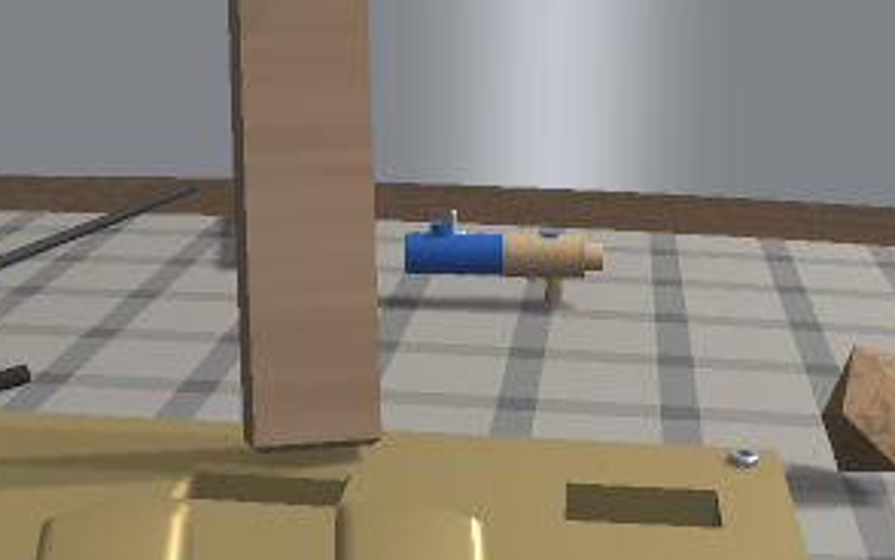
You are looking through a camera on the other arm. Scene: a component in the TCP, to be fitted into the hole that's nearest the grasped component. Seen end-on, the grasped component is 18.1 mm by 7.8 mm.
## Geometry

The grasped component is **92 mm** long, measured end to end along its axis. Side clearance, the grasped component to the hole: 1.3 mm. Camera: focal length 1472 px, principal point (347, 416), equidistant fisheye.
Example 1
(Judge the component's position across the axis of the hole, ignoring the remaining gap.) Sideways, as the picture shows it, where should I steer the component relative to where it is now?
Further left

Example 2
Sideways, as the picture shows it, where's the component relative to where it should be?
Too far right

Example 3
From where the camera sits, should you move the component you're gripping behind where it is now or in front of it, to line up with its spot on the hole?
In front

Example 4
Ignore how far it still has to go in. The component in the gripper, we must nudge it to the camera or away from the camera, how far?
To the camera, 9.1 mm.

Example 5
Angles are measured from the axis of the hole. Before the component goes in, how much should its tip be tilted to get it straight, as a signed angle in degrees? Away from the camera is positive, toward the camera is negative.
+14°
